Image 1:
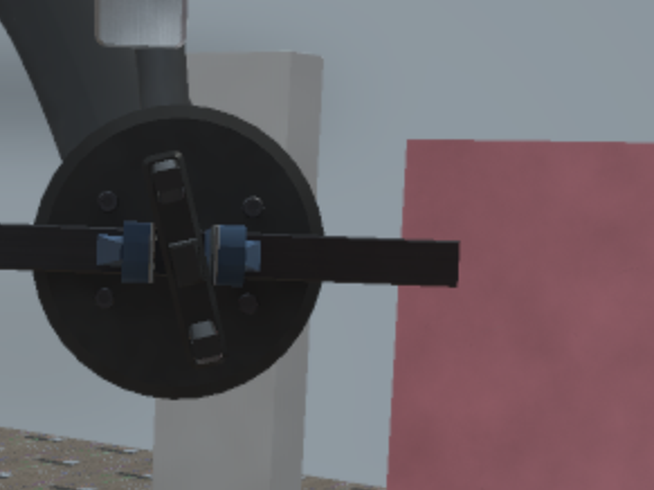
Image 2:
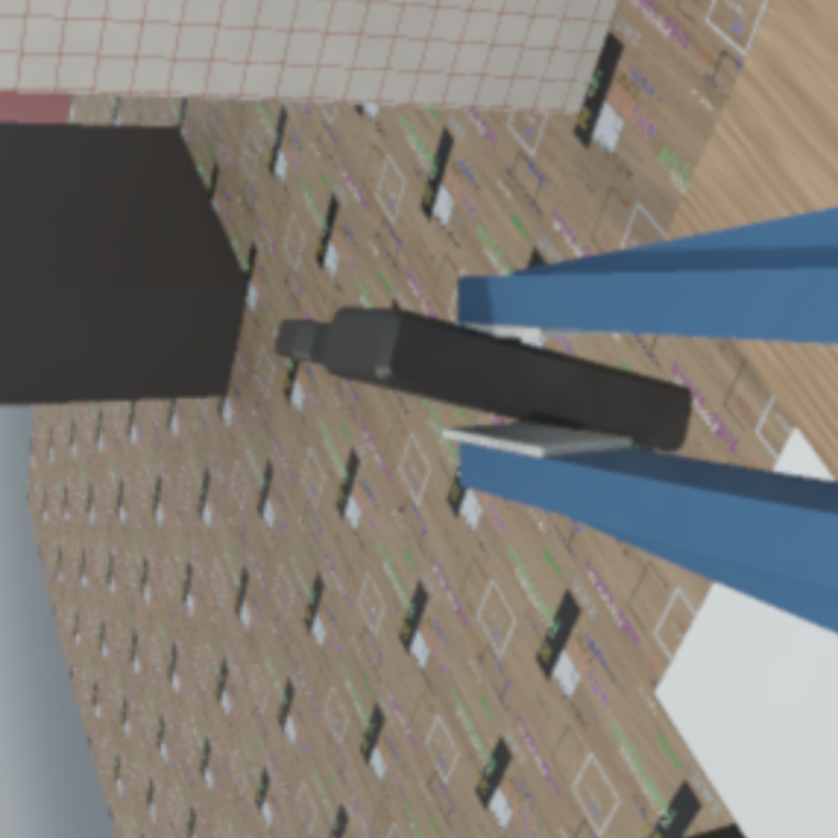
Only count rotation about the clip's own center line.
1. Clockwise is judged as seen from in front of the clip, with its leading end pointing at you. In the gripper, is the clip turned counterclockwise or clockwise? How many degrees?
counterclockwise, 15°
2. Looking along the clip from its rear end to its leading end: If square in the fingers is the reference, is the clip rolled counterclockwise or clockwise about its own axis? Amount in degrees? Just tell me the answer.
clockwise, 15°
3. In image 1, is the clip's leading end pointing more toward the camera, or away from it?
toward
